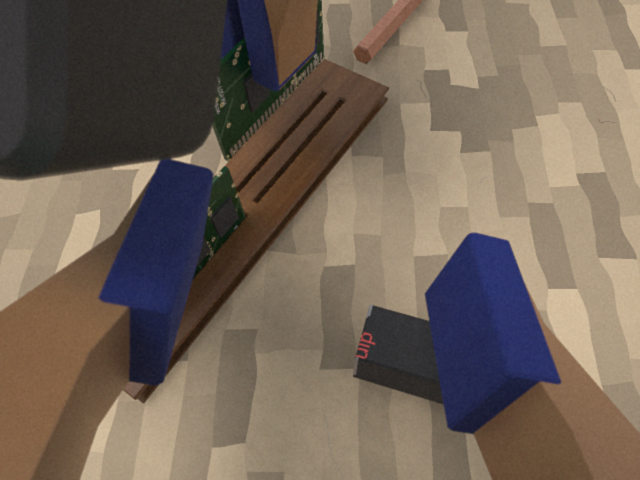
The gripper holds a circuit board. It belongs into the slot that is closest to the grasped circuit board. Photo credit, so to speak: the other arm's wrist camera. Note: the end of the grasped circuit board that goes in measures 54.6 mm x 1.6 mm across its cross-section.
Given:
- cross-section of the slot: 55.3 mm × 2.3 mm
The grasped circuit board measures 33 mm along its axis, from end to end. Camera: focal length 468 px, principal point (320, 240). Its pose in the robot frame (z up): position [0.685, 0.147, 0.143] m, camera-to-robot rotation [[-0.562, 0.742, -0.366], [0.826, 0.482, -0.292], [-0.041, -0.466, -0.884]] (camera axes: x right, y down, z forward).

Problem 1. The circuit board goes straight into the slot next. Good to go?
Yes. It's lined up and straight, so slide it straight in.
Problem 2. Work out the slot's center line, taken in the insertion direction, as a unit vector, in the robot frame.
[0.00, 0.00, -1.00]
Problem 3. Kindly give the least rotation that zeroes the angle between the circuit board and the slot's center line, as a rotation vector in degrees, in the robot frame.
[0, 0, 0]
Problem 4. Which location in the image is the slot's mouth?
(283, 137)
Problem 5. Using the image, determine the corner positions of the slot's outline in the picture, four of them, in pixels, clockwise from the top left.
(322, 89), (327, 92), (238, 191), (233, 188)
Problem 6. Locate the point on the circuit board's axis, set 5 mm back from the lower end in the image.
(275, 95)
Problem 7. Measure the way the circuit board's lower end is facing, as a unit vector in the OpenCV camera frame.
[0.05, 0.47, 0.88]
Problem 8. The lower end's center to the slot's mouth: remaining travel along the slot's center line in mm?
16.3 mm
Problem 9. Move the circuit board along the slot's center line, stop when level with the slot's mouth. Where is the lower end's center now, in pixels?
(282, 137)
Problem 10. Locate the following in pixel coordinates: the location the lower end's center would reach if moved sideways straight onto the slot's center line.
(277, 105)
